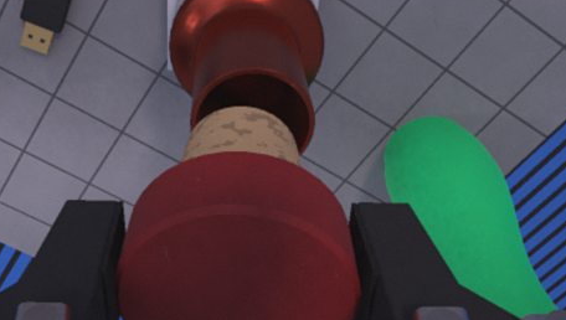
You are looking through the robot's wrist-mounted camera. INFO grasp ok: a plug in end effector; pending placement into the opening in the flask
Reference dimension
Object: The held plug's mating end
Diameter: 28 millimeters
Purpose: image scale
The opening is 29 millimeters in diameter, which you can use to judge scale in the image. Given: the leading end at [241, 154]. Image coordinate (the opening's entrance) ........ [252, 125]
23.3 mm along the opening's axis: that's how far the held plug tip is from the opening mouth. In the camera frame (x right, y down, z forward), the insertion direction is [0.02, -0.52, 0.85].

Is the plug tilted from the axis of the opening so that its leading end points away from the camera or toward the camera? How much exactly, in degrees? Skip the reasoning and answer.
2° toward

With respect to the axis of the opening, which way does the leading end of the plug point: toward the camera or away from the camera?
Toward

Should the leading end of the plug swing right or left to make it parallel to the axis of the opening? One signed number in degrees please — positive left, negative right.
3

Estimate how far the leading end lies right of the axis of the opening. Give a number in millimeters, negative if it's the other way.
-3

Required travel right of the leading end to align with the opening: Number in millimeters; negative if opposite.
3

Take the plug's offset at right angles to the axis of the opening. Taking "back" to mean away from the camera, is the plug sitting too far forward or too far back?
too far forward

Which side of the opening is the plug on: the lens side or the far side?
the lens side

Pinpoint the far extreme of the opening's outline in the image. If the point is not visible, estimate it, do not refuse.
[255, 173]

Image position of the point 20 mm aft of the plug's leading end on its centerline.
[238, 213]

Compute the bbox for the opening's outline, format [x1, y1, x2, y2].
[195, 73, 309, 173]

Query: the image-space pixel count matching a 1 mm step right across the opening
3.9

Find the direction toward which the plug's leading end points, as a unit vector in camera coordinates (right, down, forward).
[0.06, -0.55, 0.83]

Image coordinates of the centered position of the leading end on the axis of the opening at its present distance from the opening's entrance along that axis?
[256, 177]

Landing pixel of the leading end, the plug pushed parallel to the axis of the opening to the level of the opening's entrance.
[238, 105]
